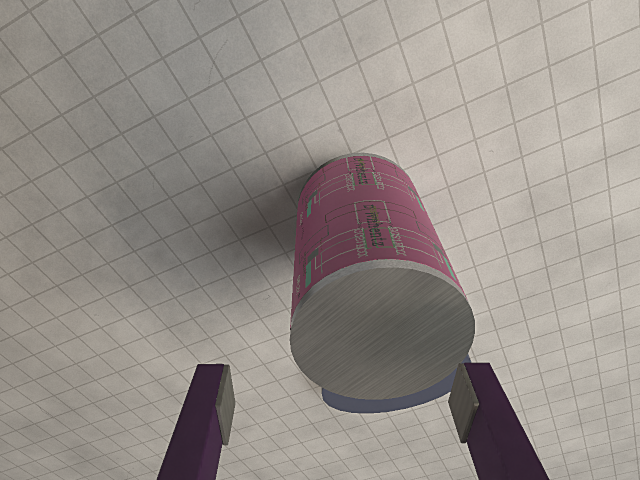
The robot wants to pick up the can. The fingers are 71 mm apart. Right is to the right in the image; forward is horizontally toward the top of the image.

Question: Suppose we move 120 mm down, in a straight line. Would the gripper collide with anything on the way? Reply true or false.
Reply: true

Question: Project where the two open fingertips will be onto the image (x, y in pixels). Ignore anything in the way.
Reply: [266, 205] and [392, 206]

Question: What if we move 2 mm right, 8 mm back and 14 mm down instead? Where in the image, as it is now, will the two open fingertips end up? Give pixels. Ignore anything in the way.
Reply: [245, 365] and [442, 364]

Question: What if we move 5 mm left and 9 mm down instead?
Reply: [221, 363] and [430, 362]

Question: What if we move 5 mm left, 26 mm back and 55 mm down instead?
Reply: [247, 322] and [400, 321]

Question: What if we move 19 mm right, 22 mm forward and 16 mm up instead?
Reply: [288, 379] and [557, 377]

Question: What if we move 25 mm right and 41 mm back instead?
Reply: [312, 454] and [500, 452]

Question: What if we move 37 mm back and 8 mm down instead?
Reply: [247, 429] and [430, 427]

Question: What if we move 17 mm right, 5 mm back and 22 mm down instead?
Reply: [290, 344] and [480, 343]
